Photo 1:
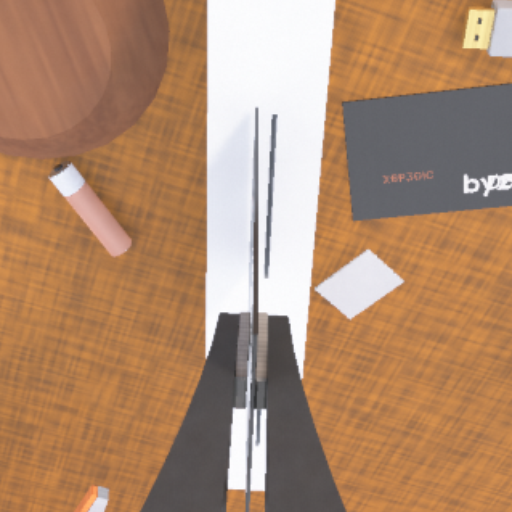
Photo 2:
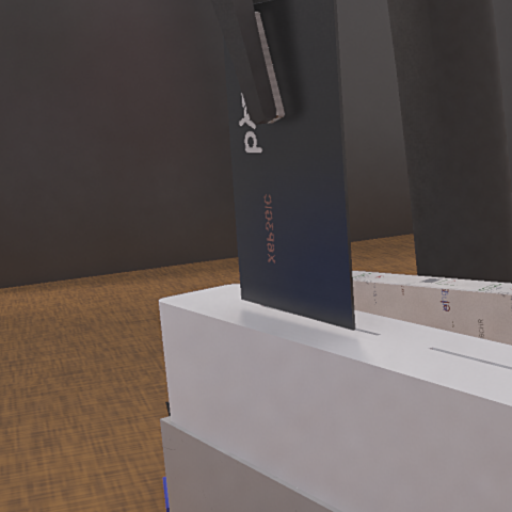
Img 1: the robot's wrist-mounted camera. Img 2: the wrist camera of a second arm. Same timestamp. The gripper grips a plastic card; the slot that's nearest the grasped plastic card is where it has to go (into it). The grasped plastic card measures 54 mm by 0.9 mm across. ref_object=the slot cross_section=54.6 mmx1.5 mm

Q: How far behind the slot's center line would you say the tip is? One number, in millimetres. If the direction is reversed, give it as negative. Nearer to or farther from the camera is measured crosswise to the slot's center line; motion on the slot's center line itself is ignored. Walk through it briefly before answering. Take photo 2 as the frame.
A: Photo 2: tip at [293, 313], slot at [315, 318]
Photo 1: tip at [253, 193], slot at [270, 201]
Let g be the gap along the axis, d the offset away from photo 2's camera, and s the offset to the right in photo 2
s ≈ -5.8 mm
In photo 2 it looks 1.8 mm out along the axis: 0.97 g + 0.23 d = 1.8
In photo 1 it looks -1.9 mm out along the axis: 0.54 g - 0.68 d + 0.49 s = -1.9
Solving: g = 1.8 mm, d = 0.1 mm
Answer: 0.1

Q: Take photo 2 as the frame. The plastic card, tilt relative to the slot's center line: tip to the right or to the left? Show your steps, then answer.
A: Tip at [293, 313]
50 mm back along its center line: [281, 133]
If it were straight, that would be at [276, 133]
The difference has a component of 5.1 px to the right
At about 3.69 px/mm, that's 5.1 / 3.69 = 1.4 mm
Its rear end leans asin(1.4 / 50) = 2° that way, so its tip points to the left
Answer: Left
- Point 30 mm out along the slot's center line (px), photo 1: [268, 266]
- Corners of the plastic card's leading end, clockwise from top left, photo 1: [254, 111], [258, 111], [252, 266], [249, 266]
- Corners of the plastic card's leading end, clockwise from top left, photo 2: [243, 300], [246, 300], [352, 329], [349, 330]
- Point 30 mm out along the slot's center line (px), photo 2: [305, 211]
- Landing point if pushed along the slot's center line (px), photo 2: [294, 320]
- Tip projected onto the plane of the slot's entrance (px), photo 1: [253, 190]
